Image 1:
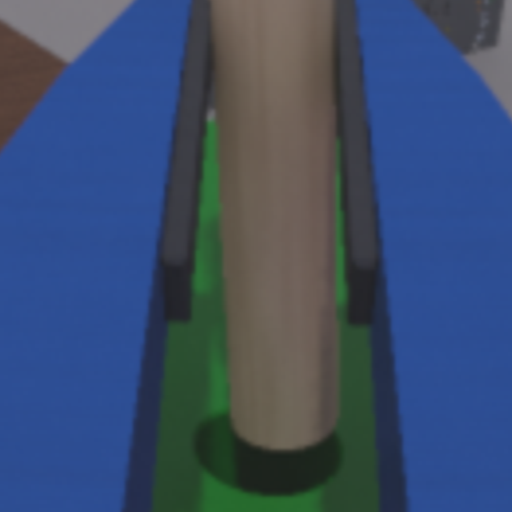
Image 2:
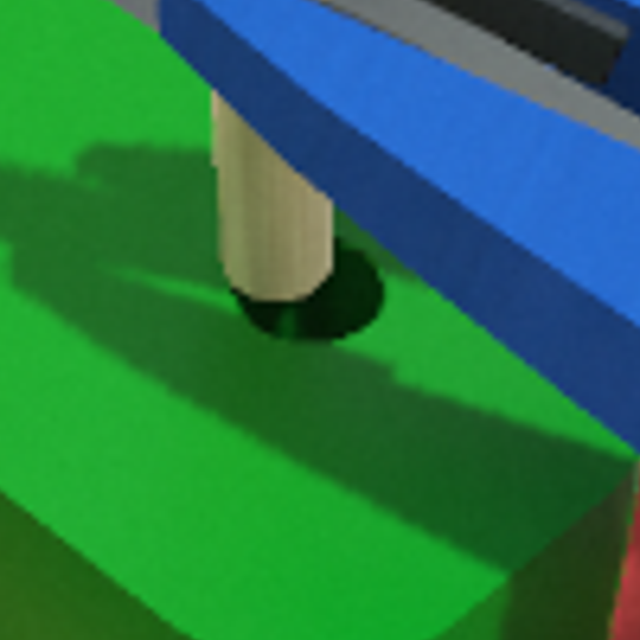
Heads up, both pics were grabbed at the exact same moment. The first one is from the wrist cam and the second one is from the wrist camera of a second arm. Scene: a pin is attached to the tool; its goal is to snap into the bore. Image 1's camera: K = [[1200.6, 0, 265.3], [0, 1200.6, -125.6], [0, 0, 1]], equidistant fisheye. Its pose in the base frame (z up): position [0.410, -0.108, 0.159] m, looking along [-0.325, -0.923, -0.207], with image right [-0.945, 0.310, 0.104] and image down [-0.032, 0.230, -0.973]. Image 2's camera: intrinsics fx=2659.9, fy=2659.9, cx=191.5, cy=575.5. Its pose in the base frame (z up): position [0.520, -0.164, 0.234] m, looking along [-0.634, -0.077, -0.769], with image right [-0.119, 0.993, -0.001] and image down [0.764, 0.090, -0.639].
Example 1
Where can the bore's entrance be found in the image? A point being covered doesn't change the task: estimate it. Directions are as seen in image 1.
(268,447)

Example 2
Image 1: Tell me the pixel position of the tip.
(284,416)

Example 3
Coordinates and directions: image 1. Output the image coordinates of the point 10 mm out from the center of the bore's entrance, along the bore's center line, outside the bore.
(283,338)

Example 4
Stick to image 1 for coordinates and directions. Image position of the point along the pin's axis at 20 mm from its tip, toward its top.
(277,185)

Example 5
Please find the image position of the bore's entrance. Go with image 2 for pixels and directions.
(309,287)

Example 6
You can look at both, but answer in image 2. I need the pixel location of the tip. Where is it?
(277,257)

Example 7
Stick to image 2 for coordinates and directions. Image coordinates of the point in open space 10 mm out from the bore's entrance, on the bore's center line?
(314,181)

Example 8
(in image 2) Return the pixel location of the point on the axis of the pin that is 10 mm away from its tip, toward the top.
(273,164)

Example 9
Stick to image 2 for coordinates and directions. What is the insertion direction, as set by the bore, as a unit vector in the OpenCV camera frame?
[0.00, 0.64, 0.77]

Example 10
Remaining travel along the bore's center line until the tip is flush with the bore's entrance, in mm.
1 mm

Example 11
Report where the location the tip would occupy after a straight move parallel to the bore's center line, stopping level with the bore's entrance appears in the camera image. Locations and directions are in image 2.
(277,264)

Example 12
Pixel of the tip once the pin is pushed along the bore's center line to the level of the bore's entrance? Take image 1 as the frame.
(283,423)

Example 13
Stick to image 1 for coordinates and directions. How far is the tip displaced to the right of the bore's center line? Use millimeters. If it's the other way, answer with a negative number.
1

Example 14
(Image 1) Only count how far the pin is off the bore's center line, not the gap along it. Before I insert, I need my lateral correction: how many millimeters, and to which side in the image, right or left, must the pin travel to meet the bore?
1 mm, left

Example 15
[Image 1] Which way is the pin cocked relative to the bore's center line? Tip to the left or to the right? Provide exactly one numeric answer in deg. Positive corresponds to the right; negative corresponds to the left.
7.6

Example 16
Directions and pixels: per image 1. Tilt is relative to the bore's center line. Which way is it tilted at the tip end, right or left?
right

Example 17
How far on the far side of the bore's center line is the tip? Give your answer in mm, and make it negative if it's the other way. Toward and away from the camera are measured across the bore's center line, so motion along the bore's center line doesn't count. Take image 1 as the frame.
3

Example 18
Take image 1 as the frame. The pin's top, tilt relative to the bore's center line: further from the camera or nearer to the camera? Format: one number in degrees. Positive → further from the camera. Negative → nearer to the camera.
-1.1

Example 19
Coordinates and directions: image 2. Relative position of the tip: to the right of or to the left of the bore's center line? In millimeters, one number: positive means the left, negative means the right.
2

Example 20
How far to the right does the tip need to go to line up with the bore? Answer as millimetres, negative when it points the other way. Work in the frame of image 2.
2

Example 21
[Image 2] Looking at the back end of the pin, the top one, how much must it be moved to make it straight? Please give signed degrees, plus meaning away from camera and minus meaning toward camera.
+7.3°

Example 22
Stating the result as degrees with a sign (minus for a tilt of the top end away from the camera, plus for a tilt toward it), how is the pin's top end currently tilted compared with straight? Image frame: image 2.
+7.3°
